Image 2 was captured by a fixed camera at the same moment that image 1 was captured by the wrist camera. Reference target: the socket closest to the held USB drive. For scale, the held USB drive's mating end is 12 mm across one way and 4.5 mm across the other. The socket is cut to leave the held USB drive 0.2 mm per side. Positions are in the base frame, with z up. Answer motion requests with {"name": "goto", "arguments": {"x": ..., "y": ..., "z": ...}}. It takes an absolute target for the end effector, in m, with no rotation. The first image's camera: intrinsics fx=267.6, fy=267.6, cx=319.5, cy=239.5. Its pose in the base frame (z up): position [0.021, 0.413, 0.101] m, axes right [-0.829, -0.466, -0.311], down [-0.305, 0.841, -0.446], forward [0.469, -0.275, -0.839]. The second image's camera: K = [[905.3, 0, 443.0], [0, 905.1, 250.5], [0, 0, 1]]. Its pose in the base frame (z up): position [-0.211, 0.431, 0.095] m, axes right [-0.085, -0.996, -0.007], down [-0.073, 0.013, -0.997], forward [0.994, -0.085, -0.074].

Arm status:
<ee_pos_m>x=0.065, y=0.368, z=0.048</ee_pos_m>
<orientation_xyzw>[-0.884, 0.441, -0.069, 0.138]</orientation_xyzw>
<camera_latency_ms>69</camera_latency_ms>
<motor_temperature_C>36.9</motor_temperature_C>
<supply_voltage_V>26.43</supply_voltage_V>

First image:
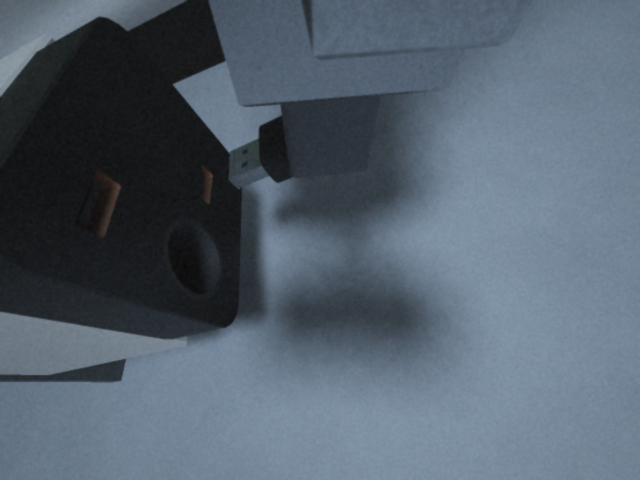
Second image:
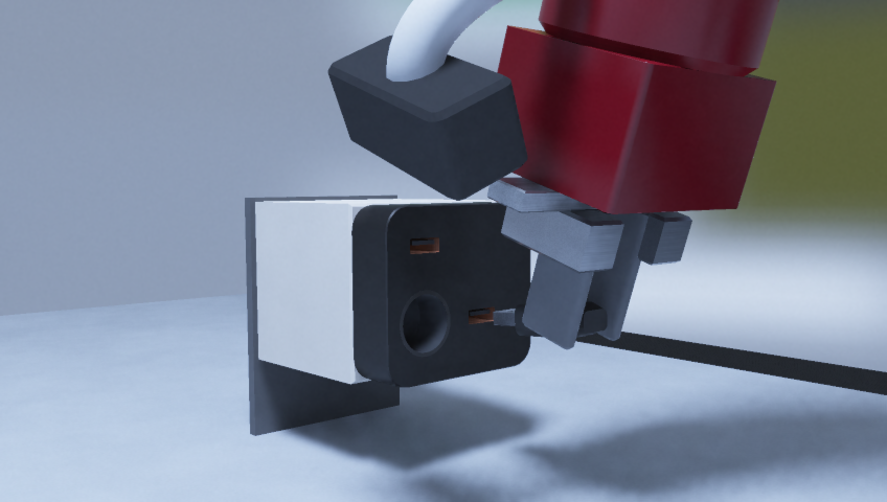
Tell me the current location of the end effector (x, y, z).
x=0.065, y=0.368, z=0.048
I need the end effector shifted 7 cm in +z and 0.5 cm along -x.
{"name": "goto", "arguments": {"x": 0.060, "y": 0.368, "z": 0.118}}
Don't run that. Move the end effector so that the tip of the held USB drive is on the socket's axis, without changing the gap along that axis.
{"name": "goto", "arguments": {"x": 0.064, "y": 0.369, "z": 0.047}}
